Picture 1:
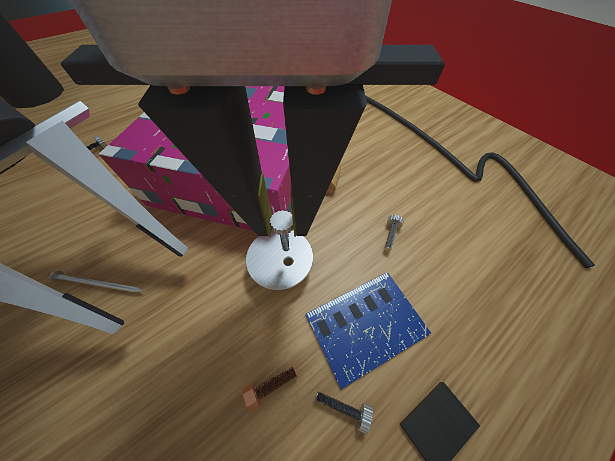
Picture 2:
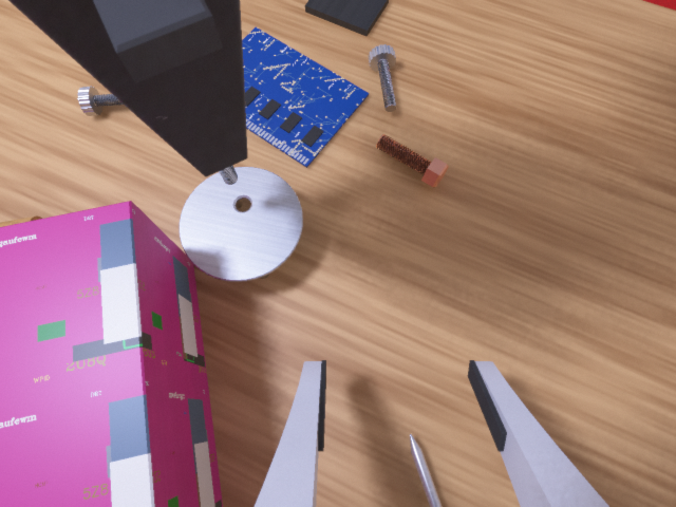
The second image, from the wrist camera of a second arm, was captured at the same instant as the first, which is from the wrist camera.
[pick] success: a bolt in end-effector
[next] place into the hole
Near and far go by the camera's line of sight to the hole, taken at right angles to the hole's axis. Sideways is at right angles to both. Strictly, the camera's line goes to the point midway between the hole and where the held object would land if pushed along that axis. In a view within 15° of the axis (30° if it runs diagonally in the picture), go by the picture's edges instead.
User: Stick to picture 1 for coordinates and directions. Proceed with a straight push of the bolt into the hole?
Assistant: Yes. It's lined up and straight, so guide it straight in.
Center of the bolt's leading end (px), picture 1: (286, 247)
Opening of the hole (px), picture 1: (288, 261)
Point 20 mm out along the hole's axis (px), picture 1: (286, 249)
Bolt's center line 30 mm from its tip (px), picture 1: (282, 224)
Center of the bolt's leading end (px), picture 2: (230, 178)
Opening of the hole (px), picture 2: (242, 203)
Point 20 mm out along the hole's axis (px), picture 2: (232, 182)
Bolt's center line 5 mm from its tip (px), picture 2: (227, 172)
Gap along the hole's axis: 22.8 mm
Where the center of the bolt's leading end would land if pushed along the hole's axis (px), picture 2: (243, 203)
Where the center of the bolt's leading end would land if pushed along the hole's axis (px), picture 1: (288, 261)
